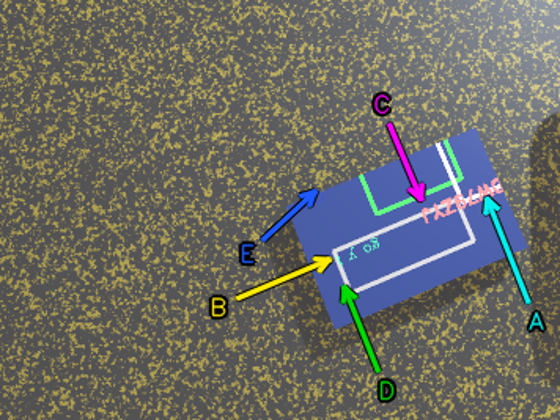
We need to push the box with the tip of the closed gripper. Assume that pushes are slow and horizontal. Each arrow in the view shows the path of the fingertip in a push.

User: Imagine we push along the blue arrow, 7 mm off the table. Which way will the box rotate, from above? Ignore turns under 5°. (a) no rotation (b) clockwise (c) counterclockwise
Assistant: b
